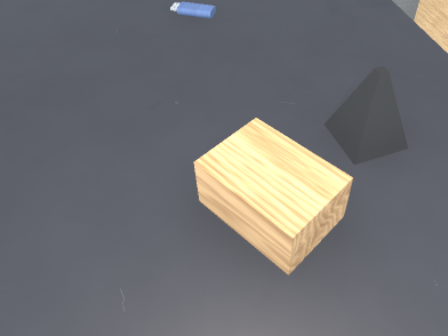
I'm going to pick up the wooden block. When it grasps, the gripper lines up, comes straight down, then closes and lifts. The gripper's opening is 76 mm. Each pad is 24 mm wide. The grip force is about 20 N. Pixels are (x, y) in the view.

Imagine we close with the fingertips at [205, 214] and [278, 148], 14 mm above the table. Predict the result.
It's held firmly, and lifts cleanly.
